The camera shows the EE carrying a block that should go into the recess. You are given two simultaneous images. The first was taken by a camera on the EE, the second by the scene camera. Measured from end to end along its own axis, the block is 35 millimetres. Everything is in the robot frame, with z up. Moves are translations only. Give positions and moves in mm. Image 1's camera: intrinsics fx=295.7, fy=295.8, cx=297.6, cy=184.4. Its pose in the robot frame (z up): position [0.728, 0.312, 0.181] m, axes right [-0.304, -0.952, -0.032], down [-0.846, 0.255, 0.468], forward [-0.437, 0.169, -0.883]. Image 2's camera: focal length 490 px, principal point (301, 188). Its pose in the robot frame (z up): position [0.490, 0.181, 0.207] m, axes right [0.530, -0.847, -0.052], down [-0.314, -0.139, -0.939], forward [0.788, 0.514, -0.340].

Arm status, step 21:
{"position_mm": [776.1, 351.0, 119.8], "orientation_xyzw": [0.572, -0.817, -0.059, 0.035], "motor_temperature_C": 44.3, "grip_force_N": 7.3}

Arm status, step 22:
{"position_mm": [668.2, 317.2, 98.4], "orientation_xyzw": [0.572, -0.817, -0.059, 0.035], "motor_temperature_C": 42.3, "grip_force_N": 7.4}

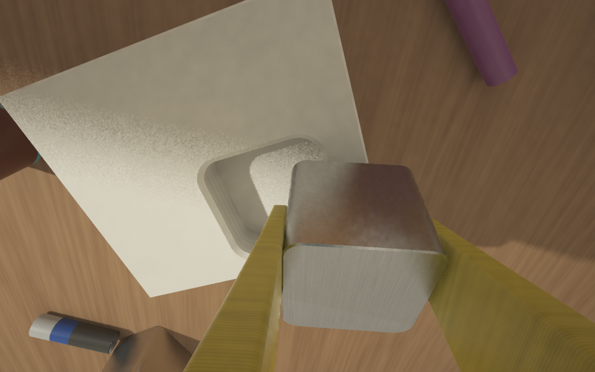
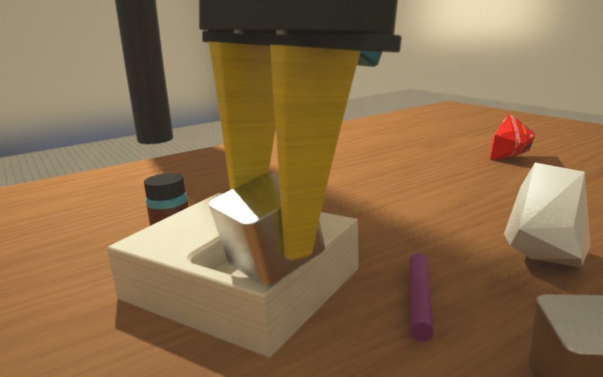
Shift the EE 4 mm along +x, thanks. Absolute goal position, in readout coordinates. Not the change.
[672.2, 317.2, 98.4]
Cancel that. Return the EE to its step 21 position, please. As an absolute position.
[776.1, 351.0, 119.8]
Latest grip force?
7.4 N
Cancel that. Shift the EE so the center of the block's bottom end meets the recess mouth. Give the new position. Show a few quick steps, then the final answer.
Now at [668.2, 317.2, 98.4]
Move by [5.2, 26.1, -5.6]
x: 668.2 + 5.2 = 673.4
y: 317.2 + 26.1 = 343.3
z: 98.4 - 5.6 = 92.8
=> [673.4, 343.3, 92.8]
